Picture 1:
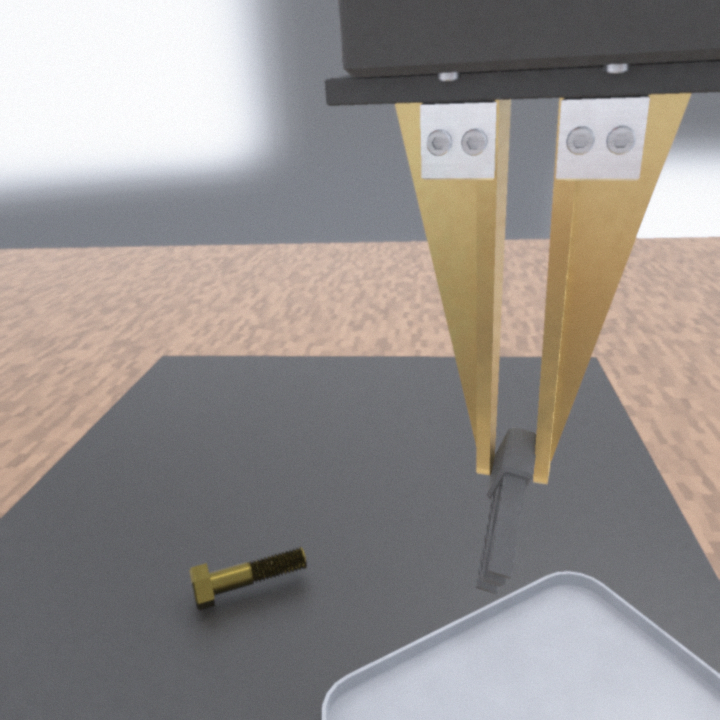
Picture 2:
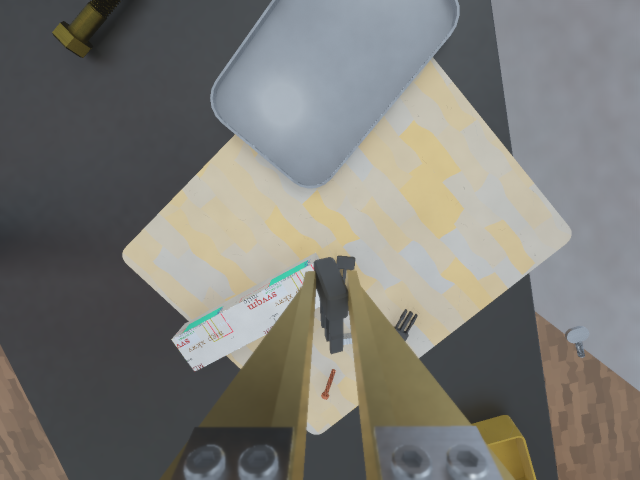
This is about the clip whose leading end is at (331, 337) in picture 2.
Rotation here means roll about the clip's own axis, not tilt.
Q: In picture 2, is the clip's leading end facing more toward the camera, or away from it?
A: Away
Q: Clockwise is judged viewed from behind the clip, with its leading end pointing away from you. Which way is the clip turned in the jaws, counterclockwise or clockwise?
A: Counterclockwise
